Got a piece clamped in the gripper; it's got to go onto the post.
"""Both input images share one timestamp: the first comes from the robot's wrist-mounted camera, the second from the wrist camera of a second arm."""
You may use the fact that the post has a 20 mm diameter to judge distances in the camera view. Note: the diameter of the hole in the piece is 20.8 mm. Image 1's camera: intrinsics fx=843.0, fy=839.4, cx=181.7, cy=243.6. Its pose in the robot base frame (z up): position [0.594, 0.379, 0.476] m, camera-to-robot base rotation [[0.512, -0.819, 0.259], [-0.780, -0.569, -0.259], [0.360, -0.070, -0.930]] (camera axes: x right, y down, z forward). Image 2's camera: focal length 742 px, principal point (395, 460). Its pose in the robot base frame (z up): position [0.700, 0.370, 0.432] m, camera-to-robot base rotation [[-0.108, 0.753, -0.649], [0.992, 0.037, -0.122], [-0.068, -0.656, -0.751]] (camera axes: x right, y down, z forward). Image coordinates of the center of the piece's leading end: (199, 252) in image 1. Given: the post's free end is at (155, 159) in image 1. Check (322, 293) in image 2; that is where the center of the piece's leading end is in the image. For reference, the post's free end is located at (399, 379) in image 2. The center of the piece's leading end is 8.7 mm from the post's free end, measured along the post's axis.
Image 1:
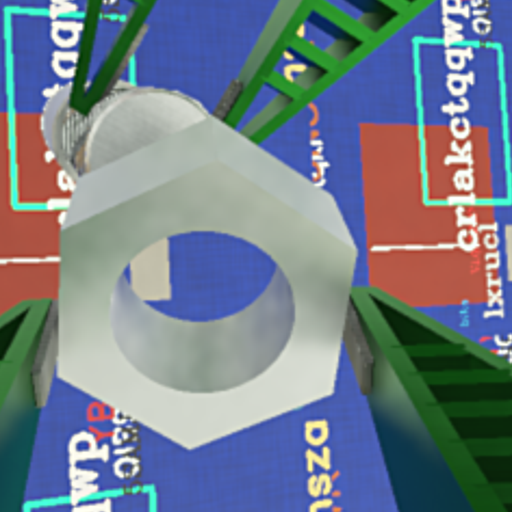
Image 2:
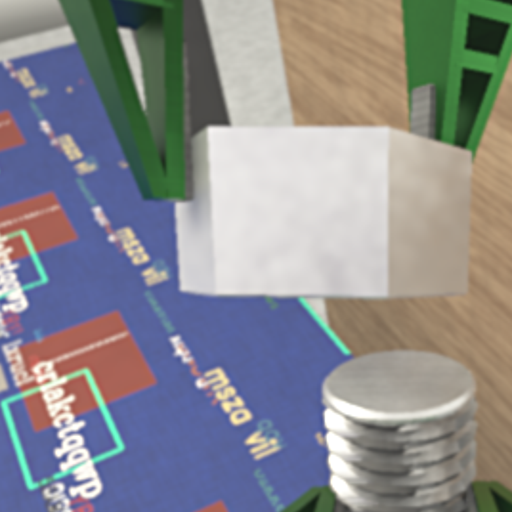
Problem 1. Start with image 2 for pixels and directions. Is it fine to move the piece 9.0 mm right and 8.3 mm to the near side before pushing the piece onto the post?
No. Tilt the piece's back end 3° left and 17° to the near side, pivoting on its leading end. Then make that move, and guide it straight on.
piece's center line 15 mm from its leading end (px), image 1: (201, 307)
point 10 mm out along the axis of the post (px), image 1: (168, 166)
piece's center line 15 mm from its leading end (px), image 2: (321, 169)
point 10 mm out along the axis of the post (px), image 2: (396, 302)
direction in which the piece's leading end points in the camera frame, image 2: [-0.01, 0.97, 0.25]
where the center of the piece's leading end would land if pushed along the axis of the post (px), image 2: (328, 356)
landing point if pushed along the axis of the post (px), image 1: (186, 240)
